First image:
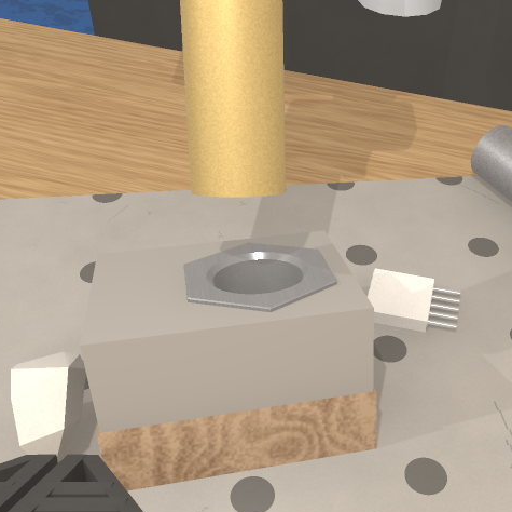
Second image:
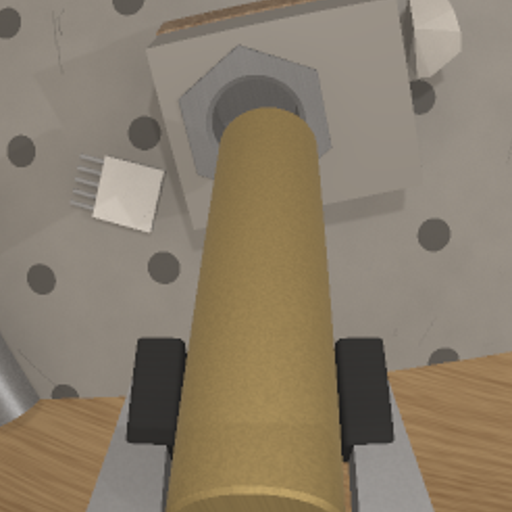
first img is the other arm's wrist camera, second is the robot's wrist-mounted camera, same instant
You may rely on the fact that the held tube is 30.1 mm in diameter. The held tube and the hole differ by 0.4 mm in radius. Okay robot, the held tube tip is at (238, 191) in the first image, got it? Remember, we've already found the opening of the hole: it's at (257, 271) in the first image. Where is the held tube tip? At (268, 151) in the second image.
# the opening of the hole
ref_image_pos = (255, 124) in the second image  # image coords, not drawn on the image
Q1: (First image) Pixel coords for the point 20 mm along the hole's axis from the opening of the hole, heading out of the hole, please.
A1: (253, 215)
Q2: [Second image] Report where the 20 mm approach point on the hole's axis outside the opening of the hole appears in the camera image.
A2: (255, 142)
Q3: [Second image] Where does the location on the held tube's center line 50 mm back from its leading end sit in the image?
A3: (264, 257)
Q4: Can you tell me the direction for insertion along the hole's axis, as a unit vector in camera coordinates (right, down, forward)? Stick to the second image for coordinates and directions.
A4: [0.00, -0.35, 0.94]
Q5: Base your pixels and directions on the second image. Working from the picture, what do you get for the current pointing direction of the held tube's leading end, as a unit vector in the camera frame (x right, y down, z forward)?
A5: [0.03, -0.53, 0.85]
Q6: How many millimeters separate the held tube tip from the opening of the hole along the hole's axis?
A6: 28.0 mm
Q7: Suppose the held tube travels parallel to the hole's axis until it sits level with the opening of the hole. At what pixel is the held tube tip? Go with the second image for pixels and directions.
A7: (267, 124)
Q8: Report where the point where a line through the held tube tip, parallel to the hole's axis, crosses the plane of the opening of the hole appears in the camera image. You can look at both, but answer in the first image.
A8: (246, 271)
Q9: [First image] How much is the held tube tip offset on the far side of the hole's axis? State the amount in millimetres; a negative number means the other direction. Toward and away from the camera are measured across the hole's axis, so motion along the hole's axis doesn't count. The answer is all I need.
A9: 0.7
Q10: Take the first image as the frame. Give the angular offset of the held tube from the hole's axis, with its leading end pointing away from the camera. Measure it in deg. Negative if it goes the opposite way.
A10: -11
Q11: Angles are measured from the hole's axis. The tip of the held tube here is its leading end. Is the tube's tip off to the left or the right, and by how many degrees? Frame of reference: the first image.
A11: The left, 3°
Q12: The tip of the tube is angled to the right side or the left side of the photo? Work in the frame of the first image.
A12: It is angled to the left side.
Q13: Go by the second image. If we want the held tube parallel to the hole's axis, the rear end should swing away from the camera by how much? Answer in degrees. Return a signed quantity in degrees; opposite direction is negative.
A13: -11
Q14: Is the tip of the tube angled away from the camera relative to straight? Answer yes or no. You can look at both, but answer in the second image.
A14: no
